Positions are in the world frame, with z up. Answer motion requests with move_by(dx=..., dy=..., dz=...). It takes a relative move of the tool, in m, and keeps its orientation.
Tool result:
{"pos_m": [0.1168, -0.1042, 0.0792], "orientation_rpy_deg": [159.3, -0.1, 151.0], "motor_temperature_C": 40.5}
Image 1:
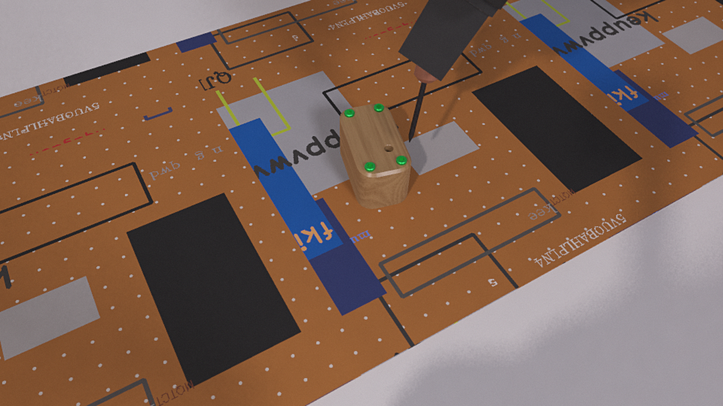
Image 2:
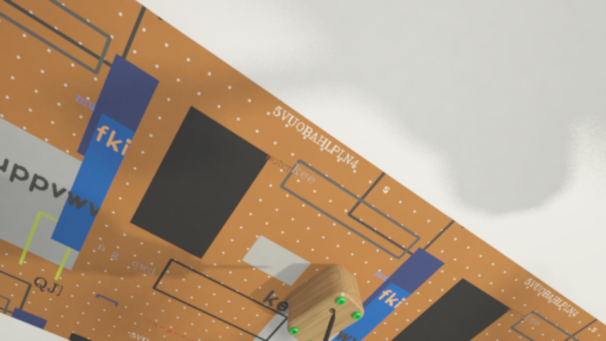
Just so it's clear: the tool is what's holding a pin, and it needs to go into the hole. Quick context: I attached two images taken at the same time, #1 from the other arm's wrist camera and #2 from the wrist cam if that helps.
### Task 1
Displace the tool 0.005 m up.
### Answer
move_by(dx=0.0000, dy=0.0000, dz=0.0050)
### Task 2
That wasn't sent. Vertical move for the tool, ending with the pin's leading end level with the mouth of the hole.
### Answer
move_by(dx=0.0000, dy=0.0000, dz=-0.0094)
